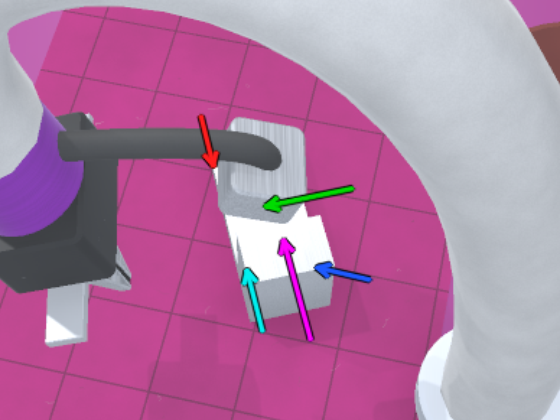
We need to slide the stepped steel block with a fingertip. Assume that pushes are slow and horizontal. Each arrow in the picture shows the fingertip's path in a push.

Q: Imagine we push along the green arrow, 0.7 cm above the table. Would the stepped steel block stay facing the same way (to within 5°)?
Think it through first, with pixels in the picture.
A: The push goes from (351, 188) to (266, 206).
In the picture, it goes mostly left.
The center of mass is at (276, 246). Projected to the push's height, it's at (276, 255).
The push's line passes above the center of mass.
Pushing left, above the center of mass, turns it counterclockwise.
Answer: No
